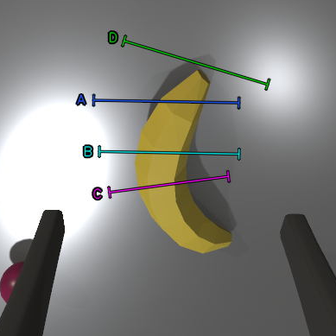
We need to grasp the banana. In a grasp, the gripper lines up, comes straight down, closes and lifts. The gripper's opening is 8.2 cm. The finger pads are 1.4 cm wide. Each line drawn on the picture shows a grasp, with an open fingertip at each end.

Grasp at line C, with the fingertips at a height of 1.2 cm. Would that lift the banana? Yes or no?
Yes
